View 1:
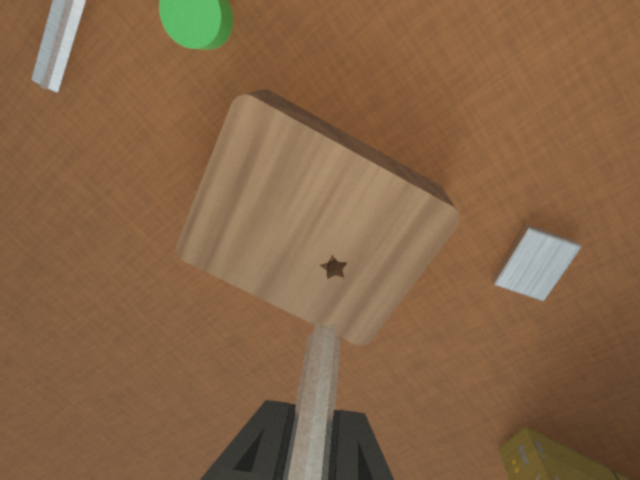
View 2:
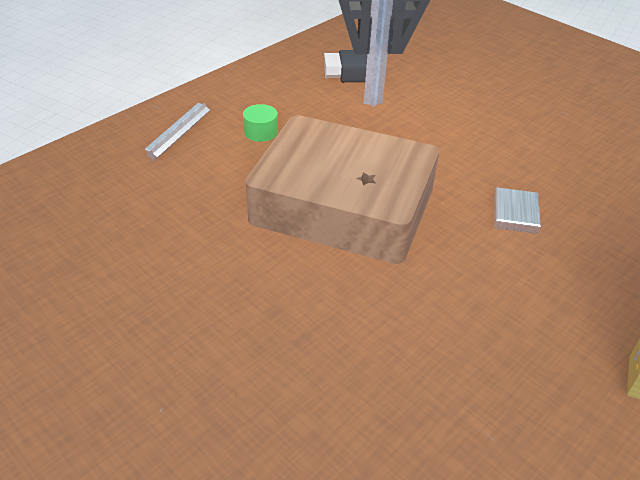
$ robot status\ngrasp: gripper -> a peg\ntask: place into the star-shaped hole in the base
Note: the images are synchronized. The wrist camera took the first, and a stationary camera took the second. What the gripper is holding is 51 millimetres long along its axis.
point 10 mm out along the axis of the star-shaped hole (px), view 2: (368, 161)
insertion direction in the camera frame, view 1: [0.10, -0.42, 0.90]
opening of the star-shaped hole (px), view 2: (366, 178)
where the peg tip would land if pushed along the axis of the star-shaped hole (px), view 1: (335, 260)
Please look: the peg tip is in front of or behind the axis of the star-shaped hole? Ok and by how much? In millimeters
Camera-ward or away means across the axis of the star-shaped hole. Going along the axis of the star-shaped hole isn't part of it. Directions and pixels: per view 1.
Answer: in front, 2.9 mm
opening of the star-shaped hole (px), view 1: (334, 267)
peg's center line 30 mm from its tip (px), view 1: (310, 439)
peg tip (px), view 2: (372, 102)
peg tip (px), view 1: (324, 333)
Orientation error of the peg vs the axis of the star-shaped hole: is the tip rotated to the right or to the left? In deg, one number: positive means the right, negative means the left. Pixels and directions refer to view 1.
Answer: 0
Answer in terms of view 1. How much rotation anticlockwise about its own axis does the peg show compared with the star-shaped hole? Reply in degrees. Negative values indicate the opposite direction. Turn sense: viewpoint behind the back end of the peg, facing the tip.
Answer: +23
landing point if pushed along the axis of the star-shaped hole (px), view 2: (366, 175)
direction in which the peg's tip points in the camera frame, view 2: [-0.02, 0.72, 0.69]
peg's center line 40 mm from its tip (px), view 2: (380, 12)
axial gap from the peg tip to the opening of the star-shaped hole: 39.2 mm
